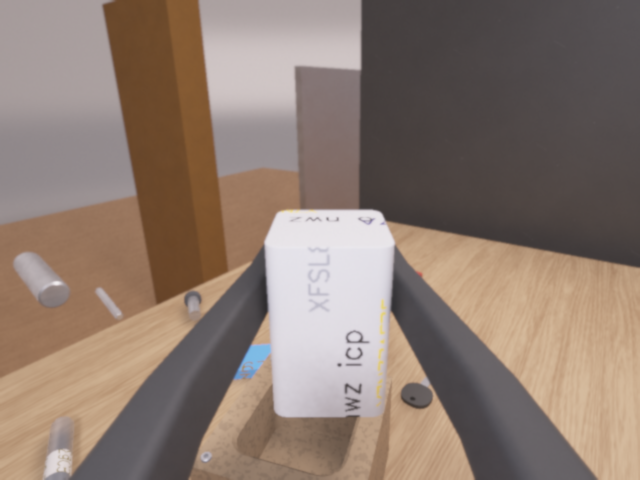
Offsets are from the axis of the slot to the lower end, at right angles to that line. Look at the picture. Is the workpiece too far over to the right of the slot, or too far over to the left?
right

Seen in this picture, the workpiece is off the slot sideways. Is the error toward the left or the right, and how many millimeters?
Toward the right, 13 mm

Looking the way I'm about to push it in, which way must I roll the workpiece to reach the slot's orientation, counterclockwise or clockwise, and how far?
Clockwise, 17.6°.

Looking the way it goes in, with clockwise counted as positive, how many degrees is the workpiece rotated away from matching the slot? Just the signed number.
-17.6

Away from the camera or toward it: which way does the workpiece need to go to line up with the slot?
away
